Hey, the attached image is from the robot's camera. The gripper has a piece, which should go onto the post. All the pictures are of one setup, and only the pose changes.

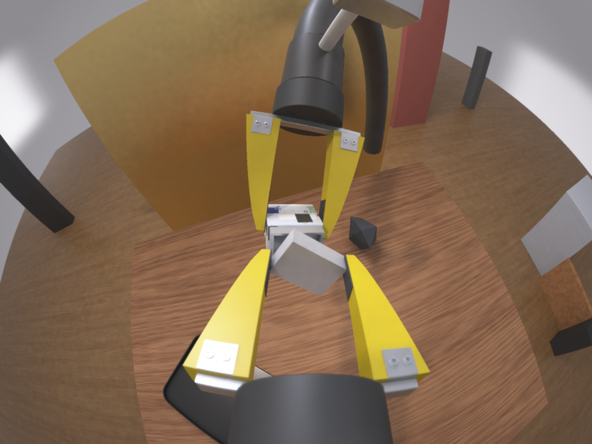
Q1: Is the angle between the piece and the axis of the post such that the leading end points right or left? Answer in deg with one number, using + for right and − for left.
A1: 11.1
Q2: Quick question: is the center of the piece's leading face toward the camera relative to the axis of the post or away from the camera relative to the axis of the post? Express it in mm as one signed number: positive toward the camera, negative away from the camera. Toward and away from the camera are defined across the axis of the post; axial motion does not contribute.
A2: -3.9
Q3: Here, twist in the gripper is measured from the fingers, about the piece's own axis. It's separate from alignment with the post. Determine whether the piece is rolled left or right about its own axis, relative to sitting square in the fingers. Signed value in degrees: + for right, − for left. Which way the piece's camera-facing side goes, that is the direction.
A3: 28.5
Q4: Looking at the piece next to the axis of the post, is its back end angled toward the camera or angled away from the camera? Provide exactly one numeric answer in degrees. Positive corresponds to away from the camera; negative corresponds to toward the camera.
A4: 0.4
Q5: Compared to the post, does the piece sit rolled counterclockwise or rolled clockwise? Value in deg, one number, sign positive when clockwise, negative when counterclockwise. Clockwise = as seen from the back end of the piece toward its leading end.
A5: 28.5

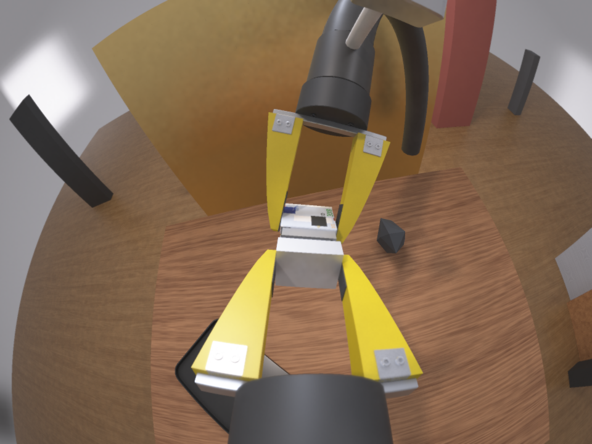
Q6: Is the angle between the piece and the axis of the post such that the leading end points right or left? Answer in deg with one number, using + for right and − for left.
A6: -0.1
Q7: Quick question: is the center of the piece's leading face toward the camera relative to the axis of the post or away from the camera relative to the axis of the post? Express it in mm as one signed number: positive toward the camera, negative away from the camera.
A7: 0.0
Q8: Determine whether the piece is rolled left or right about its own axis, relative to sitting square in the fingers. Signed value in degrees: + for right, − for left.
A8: 0.0
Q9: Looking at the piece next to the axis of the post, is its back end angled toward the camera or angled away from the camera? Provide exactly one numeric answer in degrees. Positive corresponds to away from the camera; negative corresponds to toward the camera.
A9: -0.1
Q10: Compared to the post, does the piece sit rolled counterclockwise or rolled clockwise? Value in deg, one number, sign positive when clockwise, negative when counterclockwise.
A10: 0.0

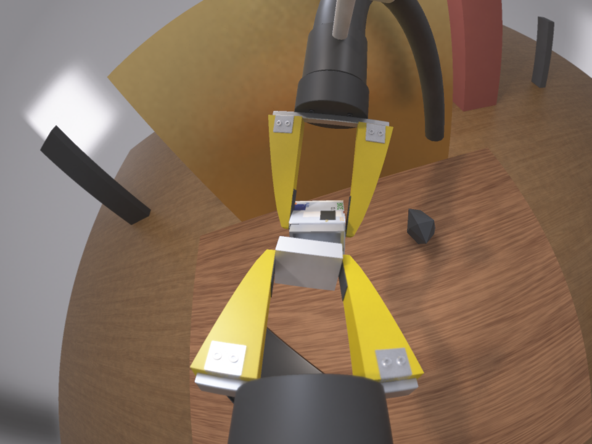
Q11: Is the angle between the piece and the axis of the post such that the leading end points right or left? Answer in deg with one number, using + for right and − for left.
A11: -0.3
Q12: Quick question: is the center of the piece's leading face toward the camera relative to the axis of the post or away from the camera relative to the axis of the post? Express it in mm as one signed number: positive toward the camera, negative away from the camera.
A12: -3.8
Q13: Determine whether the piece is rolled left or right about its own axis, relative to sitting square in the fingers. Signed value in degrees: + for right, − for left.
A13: -0.2
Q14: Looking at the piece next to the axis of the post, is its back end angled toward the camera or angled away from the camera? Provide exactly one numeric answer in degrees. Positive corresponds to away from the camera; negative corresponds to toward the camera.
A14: 1.9
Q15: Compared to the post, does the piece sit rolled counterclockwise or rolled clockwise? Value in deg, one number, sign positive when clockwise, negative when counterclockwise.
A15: 9.2

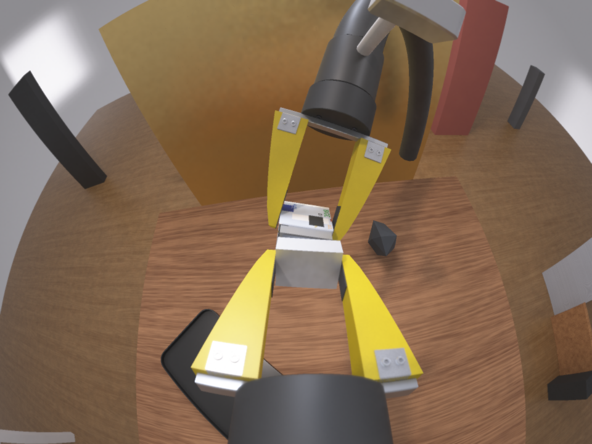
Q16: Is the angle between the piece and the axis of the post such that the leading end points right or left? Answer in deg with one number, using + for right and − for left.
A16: 0.5
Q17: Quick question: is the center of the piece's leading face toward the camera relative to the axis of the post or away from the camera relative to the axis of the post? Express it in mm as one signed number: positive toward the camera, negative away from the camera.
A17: 2.2
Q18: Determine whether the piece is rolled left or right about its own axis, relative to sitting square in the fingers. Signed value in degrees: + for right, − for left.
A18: -1.2
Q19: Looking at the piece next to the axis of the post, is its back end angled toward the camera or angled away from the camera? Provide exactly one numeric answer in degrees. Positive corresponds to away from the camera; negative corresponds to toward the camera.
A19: -5.2
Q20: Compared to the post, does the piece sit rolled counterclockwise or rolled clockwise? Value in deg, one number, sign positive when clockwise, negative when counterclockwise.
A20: -5.9

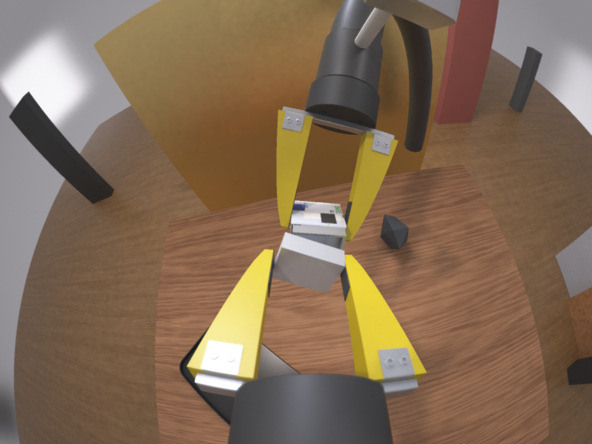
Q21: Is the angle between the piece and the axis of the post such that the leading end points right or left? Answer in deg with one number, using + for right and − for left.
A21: 5.7
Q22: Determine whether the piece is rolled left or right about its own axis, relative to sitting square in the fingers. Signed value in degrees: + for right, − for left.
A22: 13.4
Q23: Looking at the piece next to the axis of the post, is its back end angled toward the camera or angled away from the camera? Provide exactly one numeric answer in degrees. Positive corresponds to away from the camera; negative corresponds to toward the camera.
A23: 4.2
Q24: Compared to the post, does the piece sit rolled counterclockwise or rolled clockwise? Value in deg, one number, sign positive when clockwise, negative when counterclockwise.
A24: 13.6

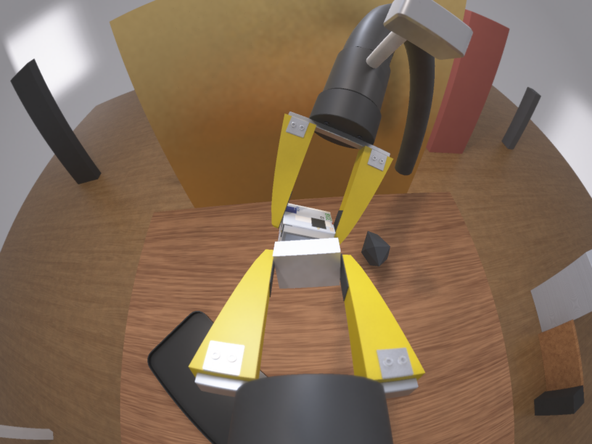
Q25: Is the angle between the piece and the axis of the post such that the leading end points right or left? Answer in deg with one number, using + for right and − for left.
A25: 1.1
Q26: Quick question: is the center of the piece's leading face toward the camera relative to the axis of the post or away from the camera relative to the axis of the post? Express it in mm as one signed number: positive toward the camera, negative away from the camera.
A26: 4.1
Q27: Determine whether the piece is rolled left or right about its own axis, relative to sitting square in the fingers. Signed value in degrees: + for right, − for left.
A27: -9.5
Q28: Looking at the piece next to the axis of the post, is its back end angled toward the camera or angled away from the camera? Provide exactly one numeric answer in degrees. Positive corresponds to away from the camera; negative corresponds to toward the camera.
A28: 4.0
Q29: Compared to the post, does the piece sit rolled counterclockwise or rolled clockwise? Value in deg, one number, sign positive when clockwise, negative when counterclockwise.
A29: -18.0

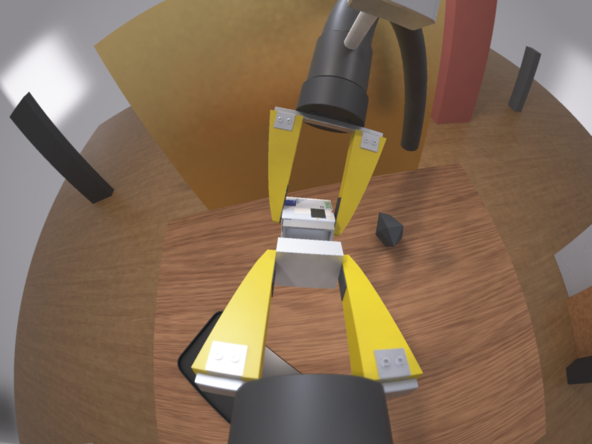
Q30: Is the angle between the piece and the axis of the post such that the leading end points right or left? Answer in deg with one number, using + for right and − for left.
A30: 0.0
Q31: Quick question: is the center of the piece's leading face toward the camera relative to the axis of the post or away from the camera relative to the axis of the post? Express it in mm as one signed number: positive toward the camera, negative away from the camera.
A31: 0.0
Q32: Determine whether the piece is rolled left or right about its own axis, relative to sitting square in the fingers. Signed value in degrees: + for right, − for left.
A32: 0.0
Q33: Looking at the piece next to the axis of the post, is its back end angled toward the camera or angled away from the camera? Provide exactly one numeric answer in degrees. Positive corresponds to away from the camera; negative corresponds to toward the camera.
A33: 0.0
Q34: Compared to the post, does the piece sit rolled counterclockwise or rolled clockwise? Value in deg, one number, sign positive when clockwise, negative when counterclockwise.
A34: 0.0

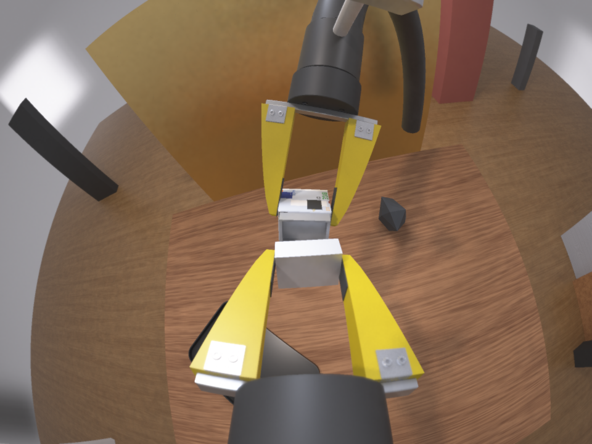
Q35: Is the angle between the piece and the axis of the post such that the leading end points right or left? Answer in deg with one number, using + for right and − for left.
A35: -4.4
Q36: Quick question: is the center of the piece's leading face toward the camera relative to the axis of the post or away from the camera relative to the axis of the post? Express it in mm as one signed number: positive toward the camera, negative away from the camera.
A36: -2.6
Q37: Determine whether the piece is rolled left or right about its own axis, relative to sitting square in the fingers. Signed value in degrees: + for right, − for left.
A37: -5.5
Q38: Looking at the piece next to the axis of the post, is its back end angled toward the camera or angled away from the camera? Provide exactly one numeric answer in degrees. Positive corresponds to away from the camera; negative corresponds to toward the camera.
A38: 0.2
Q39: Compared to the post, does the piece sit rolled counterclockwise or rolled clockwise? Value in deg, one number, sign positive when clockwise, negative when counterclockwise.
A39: -2.5
